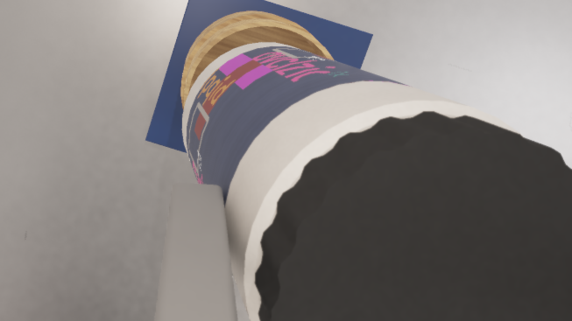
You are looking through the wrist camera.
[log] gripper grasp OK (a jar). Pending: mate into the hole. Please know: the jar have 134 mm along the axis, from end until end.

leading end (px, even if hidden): [262, 122]
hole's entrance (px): [263, 102]
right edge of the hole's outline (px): [339, 102]
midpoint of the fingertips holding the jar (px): [364, 216]
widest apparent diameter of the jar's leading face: 152 px
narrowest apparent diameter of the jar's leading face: 144 px
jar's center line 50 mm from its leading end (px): [300, 159]
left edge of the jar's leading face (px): [186, 124]
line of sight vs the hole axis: 13°
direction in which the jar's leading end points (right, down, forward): [-0.10, -0.17, 0.98]
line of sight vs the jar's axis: 19°
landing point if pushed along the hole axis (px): [256, 111]
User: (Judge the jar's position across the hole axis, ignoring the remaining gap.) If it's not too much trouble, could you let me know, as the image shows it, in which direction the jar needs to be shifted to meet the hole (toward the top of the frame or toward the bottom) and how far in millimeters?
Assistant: Toward the top of the frame, 4 mm
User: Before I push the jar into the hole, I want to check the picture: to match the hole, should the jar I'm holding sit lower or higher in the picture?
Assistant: higher
